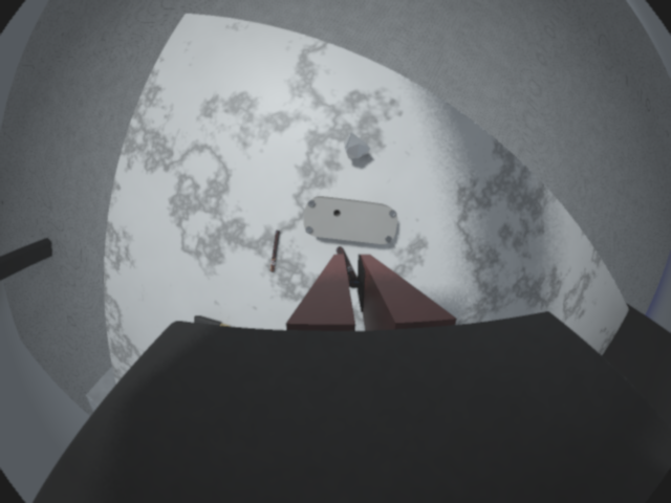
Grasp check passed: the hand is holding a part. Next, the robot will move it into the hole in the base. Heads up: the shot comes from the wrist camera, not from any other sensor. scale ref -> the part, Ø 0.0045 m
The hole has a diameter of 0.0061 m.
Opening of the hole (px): (337, 213)
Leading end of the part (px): (339, 249)
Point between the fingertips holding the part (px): (351, 272)
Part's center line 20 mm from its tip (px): (345, 262)
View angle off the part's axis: 19°
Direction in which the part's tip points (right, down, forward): [-0.11, -0.31, 0.94]

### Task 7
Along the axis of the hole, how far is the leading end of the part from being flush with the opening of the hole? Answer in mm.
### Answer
Can't tell exactly when looking along the axis: roughly 71 to 93 mm. A side view would settle it.

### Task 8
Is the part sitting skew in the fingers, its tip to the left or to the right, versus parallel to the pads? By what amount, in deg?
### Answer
Left, 7°

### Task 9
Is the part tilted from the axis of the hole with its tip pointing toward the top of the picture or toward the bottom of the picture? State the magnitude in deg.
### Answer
Up, 1°

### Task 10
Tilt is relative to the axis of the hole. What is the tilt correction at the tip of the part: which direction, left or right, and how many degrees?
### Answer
Right, 7°

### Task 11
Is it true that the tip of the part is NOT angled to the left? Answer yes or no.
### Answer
no

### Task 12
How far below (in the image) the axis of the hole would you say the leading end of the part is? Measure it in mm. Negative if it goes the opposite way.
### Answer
9.5

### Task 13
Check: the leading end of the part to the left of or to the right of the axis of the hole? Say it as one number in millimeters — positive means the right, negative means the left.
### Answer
1.1

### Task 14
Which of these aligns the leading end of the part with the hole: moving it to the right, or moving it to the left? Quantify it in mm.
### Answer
Left, 1.1 mm
